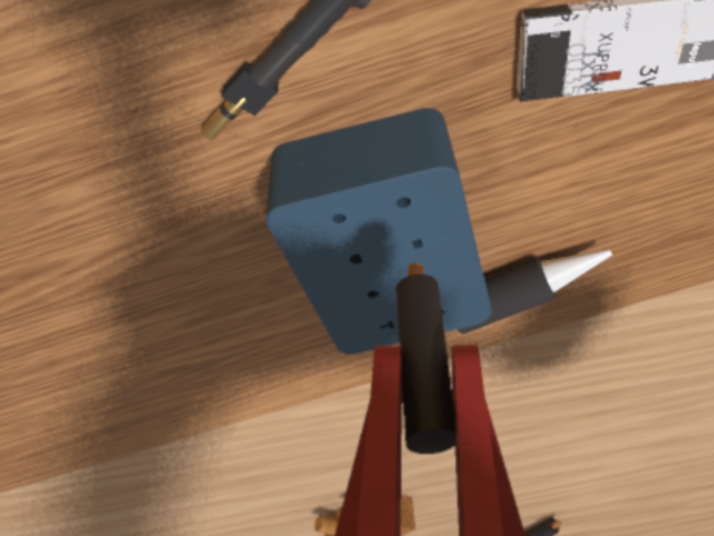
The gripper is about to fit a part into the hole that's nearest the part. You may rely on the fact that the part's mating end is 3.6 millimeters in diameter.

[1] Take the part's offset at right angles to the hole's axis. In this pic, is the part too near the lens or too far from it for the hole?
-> Too near
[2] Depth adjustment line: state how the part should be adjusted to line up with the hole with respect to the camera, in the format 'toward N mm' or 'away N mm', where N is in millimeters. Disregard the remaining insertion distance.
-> away 4 mm
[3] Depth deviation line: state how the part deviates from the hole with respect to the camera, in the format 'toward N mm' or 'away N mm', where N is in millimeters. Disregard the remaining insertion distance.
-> toward 4 mm
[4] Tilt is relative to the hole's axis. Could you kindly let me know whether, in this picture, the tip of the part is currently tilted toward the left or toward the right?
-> The tip is tilted toward the right.
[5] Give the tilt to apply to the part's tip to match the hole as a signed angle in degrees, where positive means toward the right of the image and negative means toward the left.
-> -3°
